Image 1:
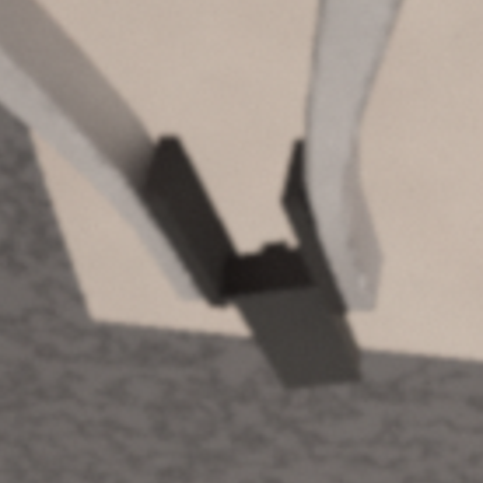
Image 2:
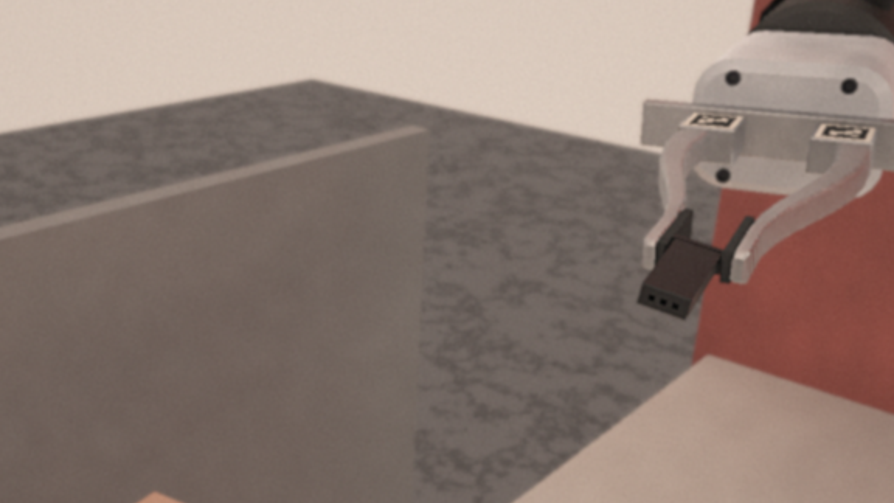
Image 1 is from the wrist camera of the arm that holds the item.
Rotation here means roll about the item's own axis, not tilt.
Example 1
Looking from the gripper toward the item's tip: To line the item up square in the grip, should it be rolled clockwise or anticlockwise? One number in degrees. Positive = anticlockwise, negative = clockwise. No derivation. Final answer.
-11
